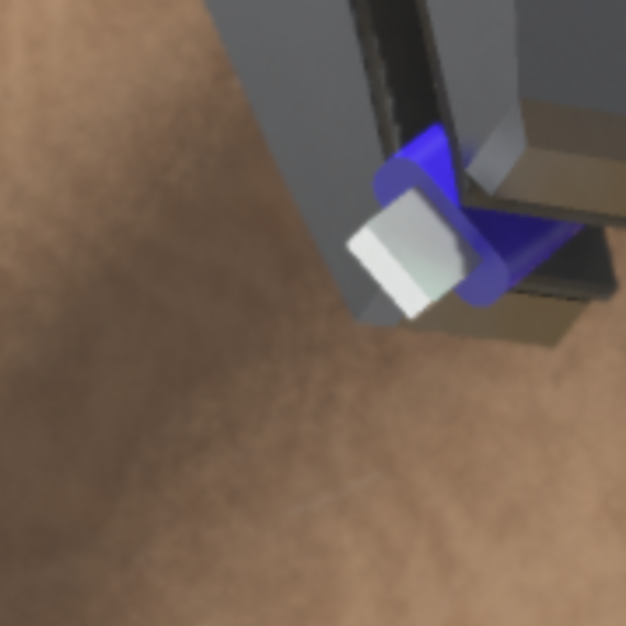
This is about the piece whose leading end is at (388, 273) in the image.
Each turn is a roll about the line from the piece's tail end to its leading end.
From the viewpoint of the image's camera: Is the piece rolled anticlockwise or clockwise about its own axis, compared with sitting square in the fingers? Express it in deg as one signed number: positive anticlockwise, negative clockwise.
-8.0
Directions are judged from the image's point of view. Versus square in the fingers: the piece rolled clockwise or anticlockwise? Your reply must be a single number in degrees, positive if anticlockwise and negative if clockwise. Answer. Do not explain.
-8.0
